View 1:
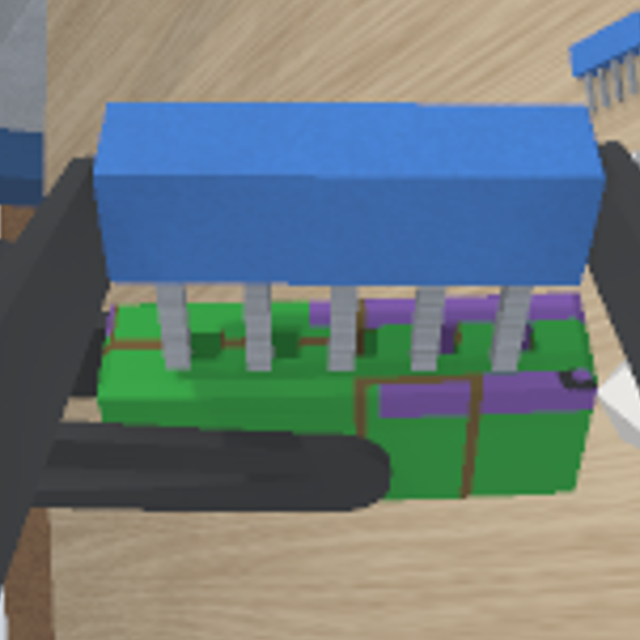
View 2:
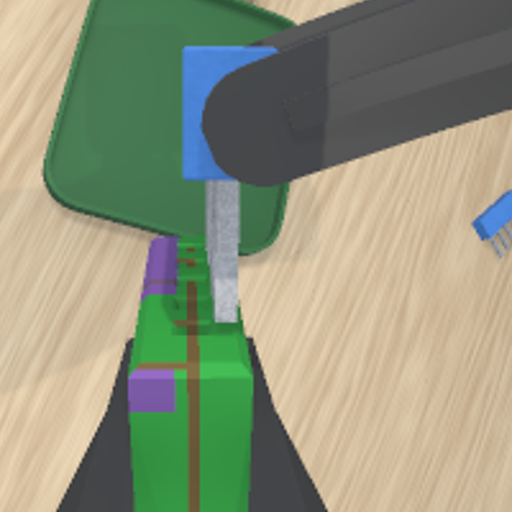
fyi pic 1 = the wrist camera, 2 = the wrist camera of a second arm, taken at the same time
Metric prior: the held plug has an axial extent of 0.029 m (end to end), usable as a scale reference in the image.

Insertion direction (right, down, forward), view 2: [0.03, 0.91, 0.42]
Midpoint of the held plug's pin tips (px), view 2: (219,278)
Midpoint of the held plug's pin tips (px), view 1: (341,361)
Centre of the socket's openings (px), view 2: (191,281)
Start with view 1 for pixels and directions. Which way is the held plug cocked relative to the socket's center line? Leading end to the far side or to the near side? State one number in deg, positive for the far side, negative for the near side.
1
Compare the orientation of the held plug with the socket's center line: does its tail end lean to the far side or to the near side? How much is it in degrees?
1° to the near side
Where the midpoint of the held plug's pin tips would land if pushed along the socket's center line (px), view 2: (219,285)
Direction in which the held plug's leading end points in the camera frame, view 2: [0.02, 0.92, 0.38]
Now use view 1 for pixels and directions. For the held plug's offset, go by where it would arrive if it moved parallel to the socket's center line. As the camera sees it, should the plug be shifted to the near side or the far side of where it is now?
the far side
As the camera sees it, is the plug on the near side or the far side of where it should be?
the near side
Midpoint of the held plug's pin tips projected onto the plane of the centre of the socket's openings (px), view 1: (341,368)
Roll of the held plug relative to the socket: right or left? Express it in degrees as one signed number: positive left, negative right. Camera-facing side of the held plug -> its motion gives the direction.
0
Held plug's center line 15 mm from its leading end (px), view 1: (345,255)
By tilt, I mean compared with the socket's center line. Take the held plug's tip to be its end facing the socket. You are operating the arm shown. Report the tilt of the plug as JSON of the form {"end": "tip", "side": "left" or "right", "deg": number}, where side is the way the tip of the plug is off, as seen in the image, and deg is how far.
{"end": "tip", "side": "left", "deg": 3}
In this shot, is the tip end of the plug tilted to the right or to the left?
It's tilted to the left.
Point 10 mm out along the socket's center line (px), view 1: (358,271)
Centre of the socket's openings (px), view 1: (359,340)
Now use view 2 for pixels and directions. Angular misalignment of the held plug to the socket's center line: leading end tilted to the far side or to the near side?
Near side
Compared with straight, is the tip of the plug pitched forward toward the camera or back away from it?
The tip is pitched forward toward the camera.
